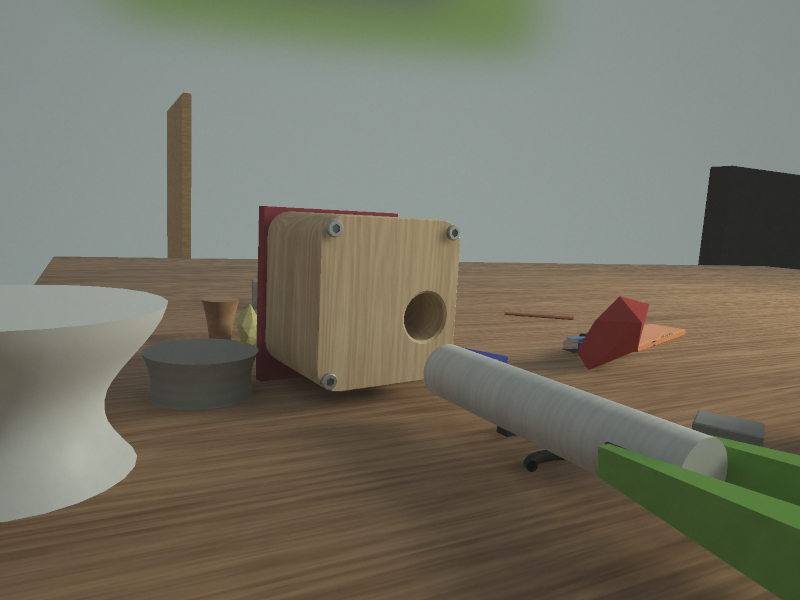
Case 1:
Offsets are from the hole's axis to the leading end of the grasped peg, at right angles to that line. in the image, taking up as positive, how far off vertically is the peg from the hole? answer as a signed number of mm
-18.5 mm
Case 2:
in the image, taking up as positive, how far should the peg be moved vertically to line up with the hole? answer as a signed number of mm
+18.5 mm
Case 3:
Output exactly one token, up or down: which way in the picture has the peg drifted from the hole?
down
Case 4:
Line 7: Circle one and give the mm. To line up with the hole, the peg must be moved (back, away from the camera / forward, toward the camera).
Back, away from the camera, 4.6 mm
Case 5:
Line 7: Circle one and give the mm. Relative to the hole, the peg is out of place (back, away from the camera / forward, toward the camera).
Forward, toward the camera, 4.6 mm
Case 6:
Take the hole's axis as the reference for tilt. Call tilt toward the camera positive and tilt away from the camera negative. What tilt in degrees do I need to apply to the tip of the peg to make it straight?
+2°
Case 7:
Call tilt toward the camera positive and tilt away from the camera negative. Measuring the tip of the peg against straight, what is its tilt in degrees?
-2°
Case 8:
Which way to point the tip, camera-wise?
Toward the camera.
